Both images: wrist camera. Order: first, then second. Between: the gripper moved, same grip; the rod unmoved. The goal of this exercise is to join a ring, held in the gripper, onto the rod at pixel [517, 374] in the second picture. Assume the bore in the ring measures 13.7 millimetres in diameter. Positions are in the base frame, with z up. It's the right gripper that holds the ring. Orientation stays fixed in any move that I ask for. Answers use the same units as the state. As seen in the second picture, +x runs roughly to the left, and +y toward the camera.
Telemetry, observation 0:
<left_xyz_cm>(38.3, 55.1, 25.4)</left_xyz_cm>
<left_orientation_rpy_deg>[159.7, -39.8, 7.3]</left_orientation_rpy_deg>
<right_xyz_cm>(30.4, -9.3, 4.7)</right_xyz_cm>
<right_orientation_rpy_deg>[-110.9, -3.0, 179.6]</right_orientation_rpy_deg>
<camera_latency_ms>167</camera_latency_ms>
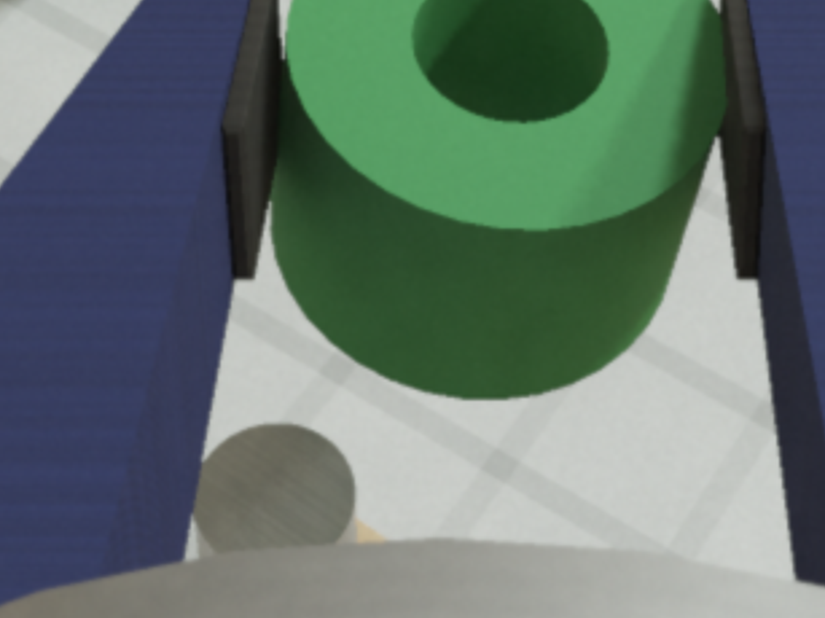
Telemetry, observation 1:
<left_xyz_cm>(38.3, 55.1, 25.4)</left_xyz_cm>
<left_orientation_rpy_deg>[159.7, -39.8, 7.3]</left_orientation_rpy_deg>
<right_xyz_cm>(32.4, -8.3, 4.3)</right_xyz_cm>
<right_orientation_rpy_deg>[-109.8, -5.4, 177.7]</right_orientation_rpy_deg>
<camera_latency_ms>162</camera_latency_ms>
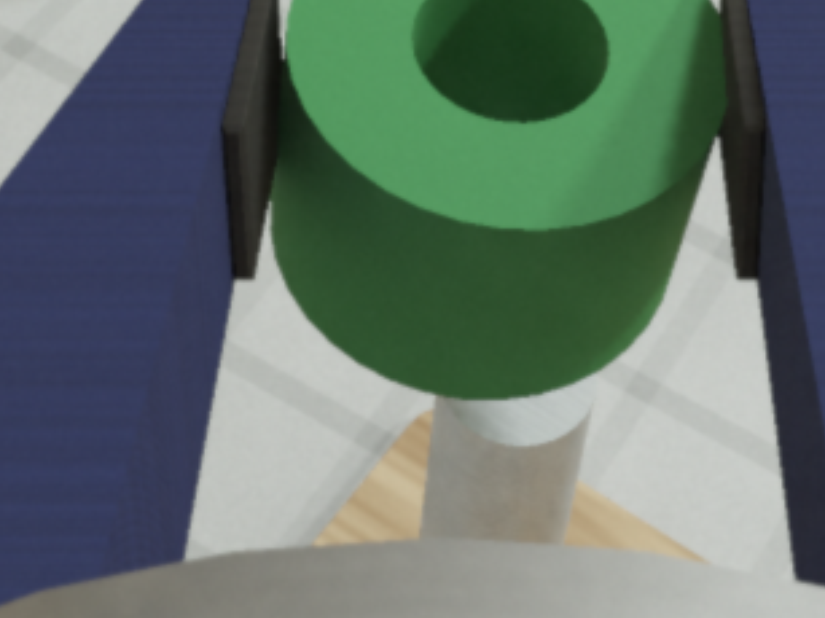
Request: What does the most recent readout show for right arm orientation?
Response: [-109.8, -5.4, 177.7]
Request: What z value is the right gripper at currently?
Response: 4.3 cm
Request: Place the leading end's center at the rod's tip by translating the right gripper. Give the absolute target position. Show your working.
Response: Now at (32.4, -8.3, 4.3)
Move by (-0.5, 0.2, -1.9)
x: 32.4 - 0.5 = 31.9
y: -8.3 + 0.2 = -8.1
z: 4.3 - 1.9 = 2.4
Answer: (31.9, -8.1, 2.4)
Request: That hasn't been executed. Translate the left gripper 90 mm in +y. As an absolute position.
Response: (38.3, 64.1, 25.4)
